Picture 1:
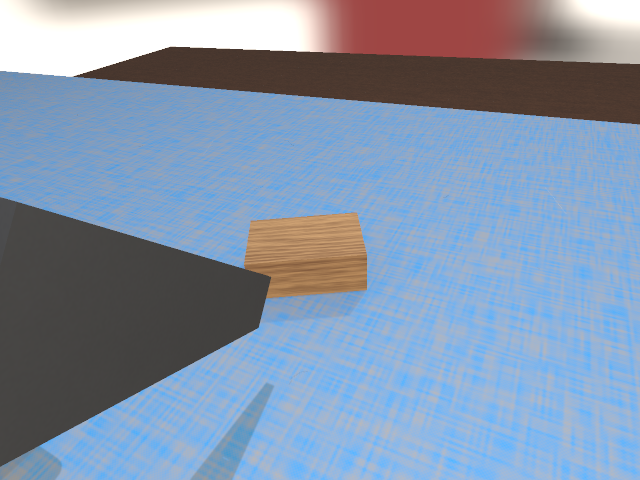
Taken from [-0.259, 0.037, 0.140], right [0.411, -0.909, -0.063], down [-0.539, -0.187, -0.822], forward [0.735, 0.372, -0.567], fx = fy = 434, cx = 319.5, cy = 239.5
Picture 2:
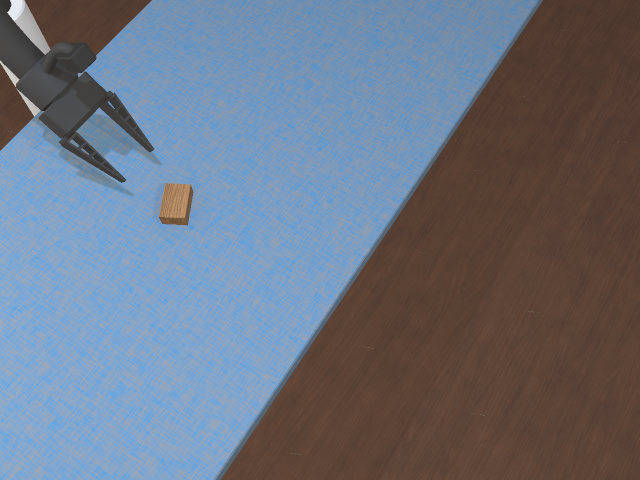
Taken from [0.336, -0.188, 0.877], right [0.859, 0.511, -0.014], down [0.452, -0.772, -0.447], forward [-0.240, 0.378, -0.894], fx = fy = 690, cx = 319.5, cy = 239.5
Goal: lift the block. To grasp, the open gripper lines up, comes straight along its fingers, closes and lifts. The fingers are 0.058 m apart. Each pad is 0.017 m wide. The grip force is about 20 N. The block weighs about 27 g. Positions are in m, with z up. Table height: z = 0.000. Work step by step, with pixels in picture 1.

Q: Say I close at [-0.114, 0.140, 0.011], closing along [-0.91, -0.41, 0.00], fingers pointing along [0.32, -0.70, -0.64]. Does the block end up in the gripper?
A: Open fingertips: [273, 226] and [262, 296]
Their height above the table: 0.011 m
Way in: clear.
The fingers overlap it by 0.014 m from their tips.
Width at the pads: 0.037 m
Once gripped, the pads press on it head-on.
Weight: about 27 g
Center of mass: [306, 253]
The pads can hold that.
Answer: Yes.
